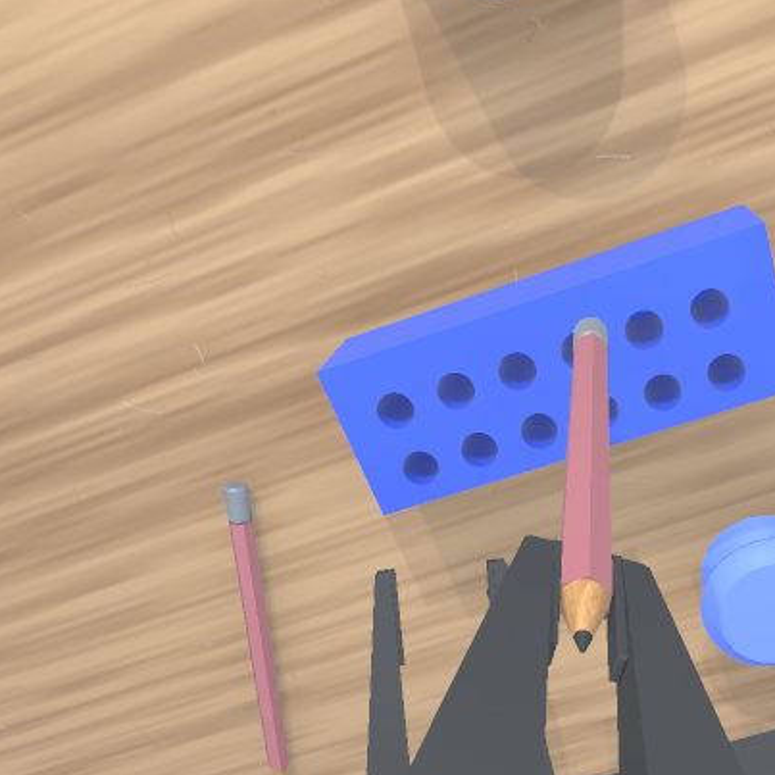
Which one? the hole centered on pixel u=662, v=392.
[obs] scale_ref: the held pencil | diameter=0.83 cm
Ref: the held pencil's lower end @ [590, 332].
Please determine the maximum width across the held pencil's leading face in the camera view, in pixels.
26
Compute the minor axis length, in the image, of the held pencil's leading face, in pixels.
25
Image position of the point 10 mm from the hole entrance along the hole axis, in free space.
[665, 403]
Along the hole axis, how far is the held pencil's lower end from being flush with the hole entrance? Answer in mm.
28 mm
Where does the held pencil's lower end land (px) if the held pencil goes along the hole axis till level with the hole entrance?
[589, 307]
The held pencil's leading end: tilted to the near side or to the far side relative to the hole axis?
near side
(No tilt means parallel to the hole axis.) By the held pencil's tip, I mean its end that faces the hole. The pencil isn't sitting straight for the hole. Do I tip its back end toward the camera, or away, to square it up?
Toward
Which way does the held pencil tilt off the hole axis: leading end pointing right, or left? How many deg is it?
1 degree right
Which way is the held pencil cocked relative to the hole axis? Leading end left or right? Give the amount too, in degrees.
1 degree right
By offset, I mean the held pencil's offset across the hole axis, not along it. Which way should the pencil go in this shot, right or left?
It should go right.
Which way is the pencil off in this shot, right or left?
It's off to the left.
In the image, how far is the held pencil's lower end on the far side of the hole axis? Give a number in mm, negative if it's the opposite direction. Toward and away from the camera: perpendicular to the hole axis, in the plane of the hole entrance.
-27
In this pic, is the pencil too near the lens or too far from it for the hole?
Too near
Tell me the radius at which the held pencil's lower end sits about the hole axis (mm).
32
